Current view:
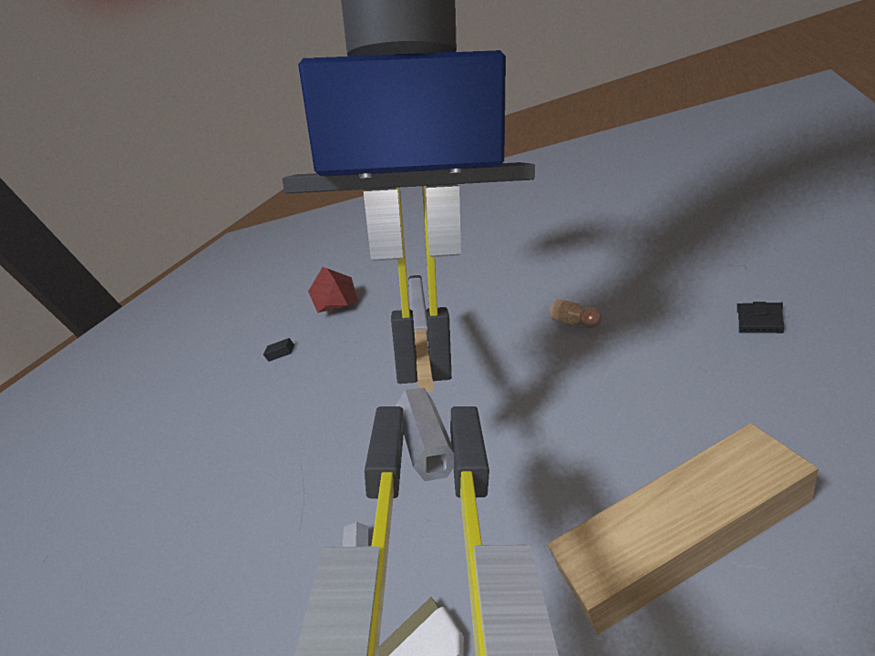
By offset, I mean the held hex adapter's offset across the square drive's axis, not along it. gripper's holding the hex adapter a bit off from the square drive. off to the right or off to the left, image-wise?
to the left
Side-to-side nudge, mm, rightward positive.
5 mm
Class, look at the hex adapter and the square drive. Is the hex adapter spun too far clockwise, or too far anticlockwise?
clockwise
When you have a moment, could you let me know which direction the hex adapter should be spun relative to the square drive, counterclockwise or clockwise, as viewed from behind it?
Counterclockwise
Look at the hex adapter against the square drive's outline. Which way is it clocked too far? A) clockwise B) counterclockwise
A
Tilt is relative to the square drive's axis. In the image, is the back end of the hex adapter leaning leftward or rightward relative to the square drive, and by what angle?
Rightward, 9°
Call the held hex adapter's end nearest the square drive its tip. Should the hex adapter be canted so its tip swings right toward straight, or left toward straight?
Right
